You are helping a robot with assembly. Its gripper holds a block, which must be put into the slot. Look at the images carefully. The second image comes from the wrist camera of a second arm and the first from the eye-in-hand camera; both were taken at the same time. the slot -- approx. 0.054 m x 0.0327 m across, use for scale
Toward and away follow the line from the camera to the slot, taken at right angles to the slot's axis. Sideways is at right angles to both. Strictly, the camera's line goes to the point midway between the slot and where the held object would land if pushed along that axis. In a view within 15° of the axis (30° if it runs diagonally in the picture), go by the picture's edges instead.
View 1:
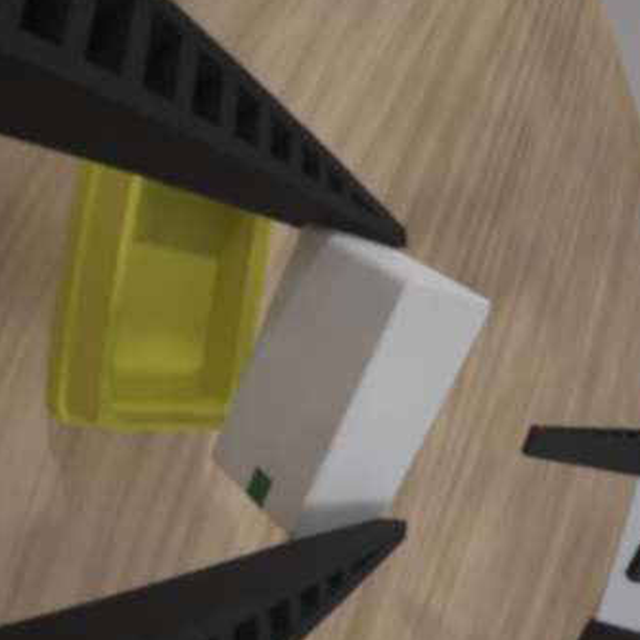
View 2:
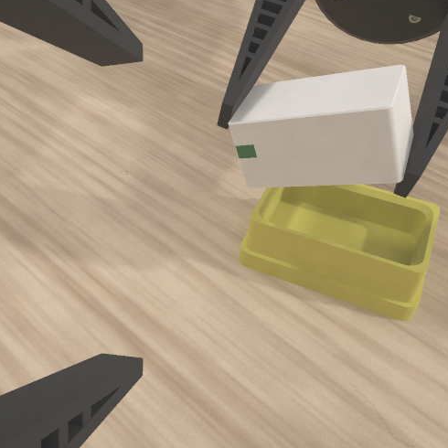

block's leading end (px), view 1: (303, 350)
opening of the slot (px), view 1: (193, 290)
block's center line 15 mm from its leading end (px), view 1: (354, 389)
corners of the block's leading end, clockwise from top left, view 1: (304, 222), (394, 251), (304, 449), (209, 457)
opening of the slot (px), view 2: (345, 212)
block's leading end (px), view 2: (328, 162)
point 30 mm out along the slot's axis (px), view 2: (365, 144)
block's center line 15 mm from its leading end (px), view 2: (319, 123)
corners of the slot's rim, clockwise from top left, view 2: (287, 169), (429, 208), (415, 264), (261, 216)
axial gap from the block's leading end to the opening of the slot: 25.8 mm
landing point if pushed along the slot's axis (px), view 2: (313, 220)
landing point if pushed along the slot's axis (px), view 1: (221, 337)
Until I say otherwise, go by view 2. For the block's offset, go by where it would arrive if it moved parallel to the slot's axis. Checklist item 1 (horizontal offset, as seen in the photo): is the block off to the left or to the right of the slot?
Left
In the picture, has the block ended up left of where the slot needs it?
Yes
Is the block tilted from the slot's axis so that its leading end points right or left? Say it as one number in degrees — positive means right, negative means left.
21
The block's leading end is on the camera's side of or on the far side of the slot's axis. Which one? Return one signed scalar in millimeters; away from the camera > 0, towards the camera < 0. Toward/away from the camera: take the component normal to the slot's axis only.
-9.0
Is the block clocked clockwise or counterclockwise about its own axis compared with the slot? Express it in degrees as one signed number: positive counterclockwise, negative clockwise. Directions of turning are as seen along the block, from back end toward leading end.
1
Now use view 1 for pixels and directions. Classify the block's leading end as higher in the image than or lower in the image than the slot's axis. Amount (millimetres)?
lower, 9.5 mm
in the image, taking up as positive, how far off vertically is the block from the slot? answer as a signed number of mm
-9.5 mm
